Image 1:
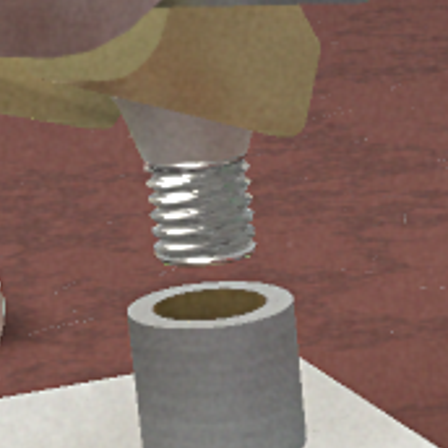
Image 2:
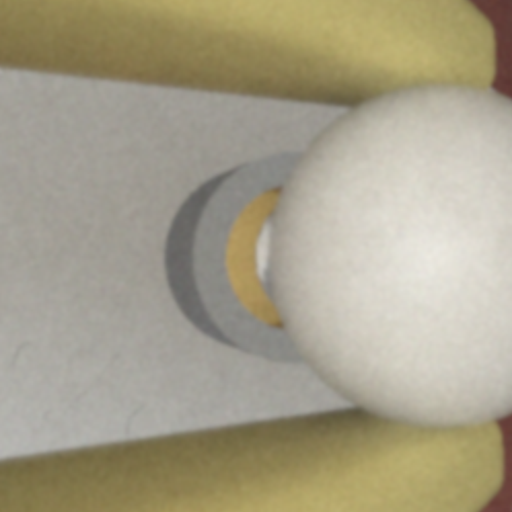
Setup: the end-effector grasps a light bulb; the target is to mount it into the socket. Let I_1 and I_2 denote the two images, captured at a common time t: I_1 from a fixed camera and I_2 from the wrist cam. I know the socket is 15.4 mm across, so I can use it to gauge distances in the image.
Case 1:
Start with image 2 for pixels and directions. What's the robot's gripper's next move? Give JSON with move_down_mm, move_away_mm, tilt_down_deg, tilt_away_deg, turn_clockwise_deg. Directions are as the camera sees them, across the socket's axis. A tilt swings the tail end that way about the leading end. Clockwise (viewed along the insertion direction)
{"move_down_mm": 0.0, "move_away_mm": -0.3, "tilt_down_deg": 0, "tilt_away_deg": 0, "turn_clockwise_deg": 0}
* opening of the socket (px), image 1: [209, 304]
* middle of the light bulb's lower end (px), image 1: [205, 254]
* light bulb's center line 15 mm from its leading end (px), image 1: [194, 145]
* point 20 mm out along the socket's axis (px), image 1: [194, 160]
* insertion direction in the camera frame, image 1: [0.13, 0.98, 0.17]
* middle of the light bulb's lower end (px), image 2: [321, 257]
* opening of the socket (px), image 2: [299, 257]
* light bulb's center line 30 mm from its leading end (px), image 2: [442, 255]
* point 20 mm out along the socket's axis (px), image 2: [361, 256]
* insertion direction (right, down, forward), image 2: [-0.32, 0.03, 0.95]
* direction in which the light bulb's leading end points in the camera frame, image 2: [-0.32, 0.03, 0.95]
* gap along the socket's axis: 6.9 mm
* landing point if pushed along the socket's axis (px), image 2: [302, 257]
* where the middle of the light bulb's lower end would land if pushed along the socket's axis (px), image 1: [210, 303]
